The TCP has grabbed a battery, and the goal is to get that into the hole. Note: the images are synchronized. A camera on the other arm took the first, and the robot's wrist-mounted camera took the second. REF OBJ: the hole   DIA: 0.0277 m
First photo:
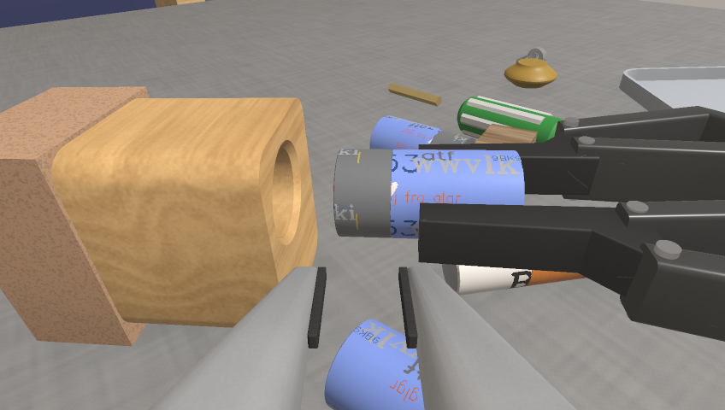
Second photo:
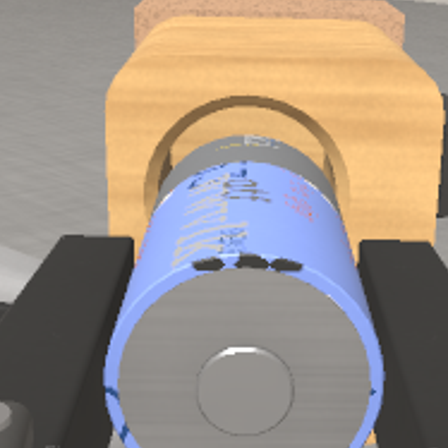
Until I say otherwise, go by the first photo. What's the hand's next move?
It's lined up and straight, so slide it straight in.
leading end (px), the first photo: (340, 192)
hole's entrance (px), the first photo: (288, 192)
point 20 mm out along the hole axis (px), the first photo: (354, 194)
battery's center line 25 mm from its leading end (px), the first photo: (424, 194)
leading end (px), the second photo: (247, 227)
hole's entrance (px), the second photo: (247, 198)
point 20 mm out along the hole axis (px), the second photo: (247, 239)
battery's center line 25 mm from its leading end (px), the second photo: (246, 291)
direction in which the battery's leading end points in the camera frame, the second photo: [-0.04, -0.35, 0.94]
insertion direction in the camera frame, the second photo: [-0.04, -0.35, 0.94]
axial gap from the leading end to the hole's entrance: 1.6 cm
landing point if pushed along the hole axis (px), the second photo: (247, 196)
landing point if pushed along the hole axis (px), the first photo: (288, 191)
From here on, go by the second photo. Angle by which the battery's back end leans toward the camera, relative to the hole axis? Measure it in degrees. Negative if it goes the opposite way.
0
